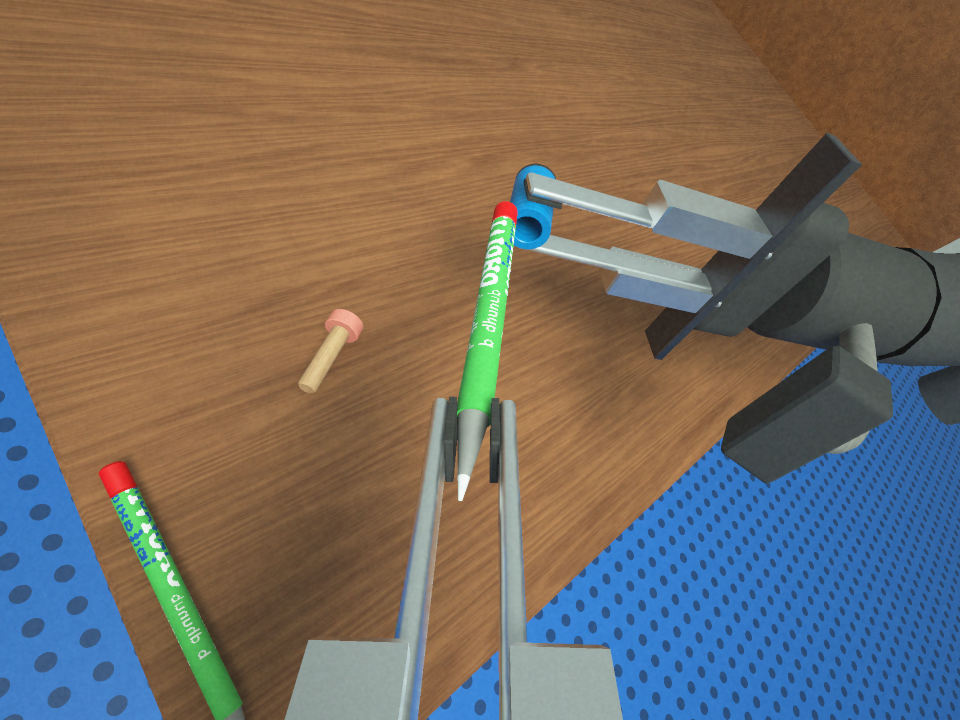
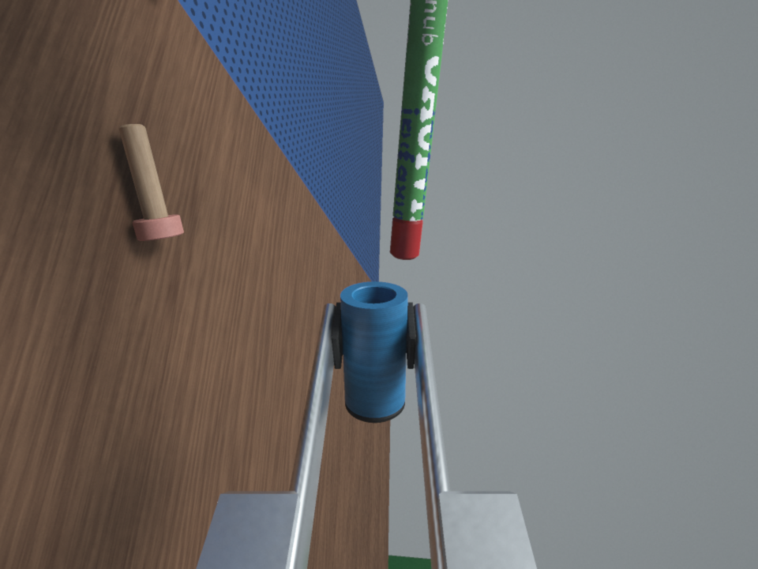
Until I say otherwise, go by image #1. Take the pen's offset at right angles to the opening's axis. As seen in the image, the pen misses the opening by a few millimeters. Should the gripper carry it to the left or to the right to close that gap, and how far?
To the right, 9.8 mm
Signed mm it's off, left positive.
9.8 mm
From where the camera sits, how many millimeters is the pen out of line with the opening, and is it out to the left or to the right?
9.8 mm, to the left
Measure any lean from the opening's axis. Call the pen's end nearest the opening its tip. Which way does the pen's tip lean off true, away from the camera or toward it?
Away
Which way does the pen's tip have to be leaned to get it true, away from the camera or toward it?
Toward
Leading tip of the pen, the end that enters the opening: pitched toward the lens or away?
Away
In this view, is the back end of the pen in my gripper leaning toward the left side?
No
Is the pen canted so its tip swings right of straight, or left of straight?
Left
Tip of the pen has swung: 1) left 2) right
1
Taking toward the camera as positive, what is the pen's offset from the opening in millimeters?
11.5 mm
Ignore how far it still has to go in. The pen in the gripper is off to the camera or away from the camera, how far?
To the camera, 11.5 mm.
